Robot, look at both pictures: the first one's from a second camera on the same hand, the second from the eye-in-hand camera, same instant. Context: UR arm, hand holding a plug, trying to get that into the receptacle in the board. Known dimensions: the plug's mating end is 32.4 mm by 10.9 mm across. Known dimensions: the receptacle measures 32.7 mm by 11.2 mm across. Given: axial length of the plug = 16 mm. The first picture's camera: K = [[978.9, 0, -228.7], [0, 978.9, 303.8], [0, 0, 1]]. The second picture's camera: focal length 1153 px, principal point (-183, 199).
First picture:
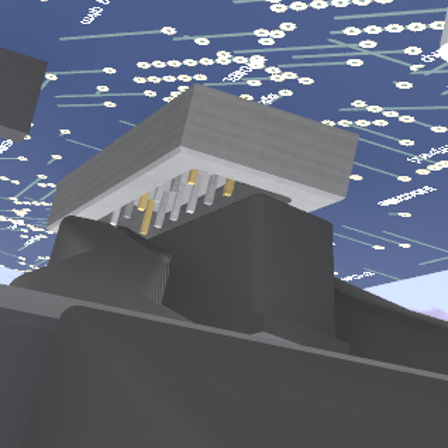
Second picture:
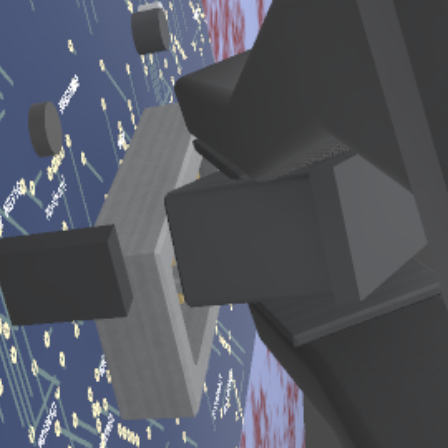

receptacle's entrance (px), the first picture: (170, 218)
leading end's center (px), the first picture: (180, 252)
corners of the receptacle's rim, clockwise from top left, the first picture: (74, 232), (193, 167), (296, 199), (153, 257)
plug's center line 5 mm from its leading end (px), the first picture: (179, 292)
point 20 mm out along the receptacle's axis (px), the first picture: (130, 380)
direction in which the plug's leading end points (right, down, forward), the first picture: [0.17, -0.93, 0.33]
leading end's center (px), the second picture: (236, 218)
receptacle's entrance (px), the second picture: (203, 239)
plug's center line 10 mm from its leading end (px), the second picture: (338, 205)
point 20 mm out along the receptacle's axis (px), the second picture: (417, 216)
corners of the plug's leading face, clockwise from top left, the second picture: (160, 194), (279, 144), (298, 238), (185, 310)
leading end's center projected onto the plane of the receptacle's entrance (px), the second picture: (199, 223)
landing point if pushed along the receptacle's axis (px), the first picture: (187, 223)

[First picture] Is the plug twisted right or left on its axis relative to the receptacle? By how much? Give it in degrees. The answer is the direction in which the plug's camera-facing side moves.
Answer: 17 deg right

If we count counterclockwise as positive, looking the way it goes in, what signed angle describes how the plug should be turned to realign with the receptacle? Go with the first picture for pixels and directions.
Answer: 17°

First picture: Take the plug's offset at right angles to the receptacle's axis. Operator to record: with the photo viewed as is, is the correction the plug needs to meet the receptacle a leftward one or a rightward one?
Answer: Leftward

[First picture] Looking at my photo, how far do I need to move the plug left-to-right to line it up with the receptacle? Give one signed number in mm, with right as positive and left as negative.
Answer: -2 mm

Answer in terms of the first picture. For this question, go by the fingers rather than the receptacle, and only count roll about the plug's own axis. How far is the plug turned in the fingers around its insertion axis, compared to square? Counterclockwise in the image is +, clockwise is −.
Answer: -17°

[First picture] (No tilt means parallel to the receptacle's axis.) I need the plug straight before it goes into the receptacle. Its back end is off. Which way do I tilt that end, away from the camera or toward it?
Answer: Away from the camera.

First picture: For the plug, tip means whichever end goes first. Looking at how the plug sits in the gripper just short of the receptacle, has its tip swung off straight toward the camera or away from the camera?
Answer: Its tip has swung 8° away from the camera.

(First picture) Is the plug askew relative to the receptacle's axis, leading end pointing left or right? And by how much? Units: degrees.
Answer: 10 deg left

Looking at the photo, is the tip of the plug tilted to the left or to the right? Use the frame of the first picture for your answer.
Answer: To the left.

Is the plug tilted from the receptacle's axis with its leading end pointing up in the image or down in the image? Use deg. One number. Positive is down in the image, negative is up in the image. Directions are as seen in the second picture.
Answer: 0

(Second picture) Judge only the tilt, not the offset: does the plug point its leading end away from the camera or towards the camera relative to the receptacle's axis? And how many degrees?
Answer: 13 deg away

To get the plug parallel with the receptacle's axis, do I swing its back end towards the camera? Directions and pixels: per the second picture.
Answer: no
